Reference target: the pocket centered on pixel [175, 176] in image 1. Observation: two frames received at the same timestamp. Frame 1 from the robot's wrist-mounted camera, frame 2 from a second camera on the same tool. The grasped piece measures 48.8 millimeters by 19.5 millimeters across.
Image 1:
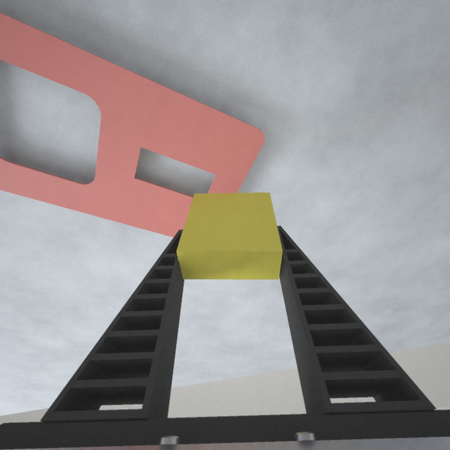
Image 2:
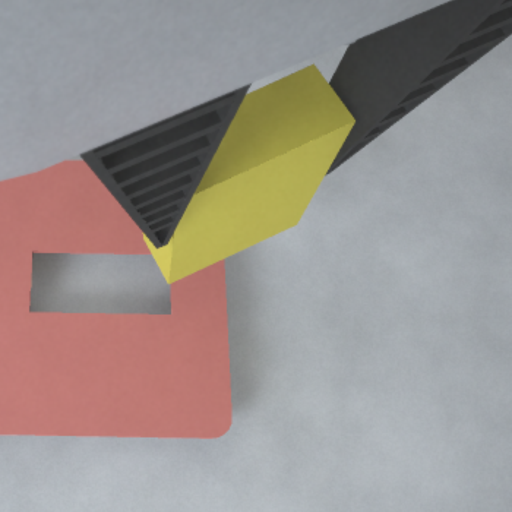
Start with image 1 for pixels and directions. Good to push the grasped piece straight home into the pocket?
No. Tilt the grasped piece's back end 5 degrees right, pivoting on its leading end. Twist it 26 degrees clockwise, as seen from its back end. Shift the grasped piece 4.12 cm left and 0.24 cm towards the camera. Then slide it straight in.
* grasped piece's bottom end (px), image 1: (232, 205)
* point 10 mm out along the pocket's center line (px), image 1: (173, 183)
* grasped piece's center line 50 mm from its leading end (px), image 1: (229, 259)
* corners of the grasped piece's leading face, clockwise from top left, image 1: (194, 193), (269, 192), (267, 217), (197, 217)
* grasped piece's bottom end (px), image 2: (219, 231)
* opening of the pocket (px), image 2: (100, 282)
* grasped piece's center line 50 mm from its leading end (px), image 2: (244, 141)
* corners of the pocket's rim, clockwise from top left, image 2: (32, 251), (170, 253), (171, 314), (29, 312)
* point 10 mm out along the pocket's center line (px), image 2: (101, 272)
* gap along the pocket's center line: 2.77 cm
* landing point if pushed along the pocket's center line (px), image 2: (203, 263)
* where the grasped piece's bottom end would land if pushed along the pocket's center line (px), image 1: (230, 184)
